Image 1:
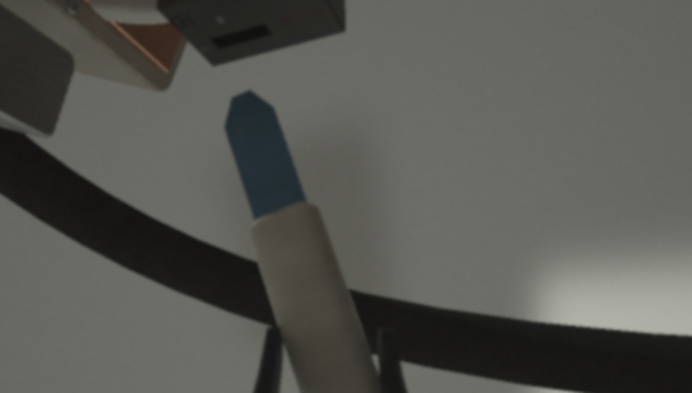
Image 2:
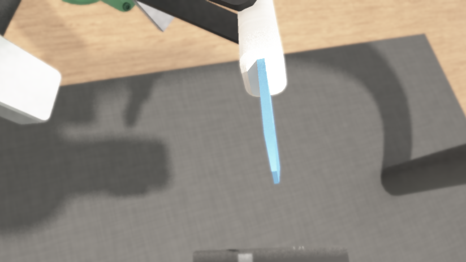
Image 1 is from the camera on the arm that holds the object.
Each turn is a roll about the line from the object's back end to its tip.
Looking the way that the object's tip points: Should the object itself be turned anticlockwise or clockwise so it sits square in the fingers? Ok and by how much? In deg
11 degrees clockwise
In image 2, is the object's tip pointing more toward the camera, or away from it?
Toward
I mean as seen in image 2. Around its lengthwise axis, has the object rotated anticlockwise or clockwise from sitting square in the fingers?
Clockwise
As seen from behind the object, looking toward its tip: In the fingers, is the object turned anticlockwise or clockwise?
Anticlockwise
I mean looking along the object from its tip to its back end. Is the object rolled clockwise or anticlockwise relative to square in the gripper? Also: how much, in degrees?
11 degrees clockwise
